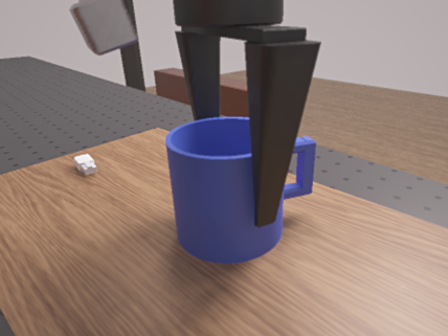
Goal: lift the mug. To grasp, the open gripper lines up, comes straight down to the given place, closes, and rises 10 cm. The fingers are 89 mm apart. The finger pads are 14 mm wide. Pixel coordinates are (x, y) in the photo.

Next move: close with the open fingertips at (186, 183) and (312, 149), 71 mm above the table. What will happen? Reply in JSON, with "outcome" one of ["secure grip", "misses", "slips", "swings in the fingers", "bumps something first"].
{"outcome": "slips"}
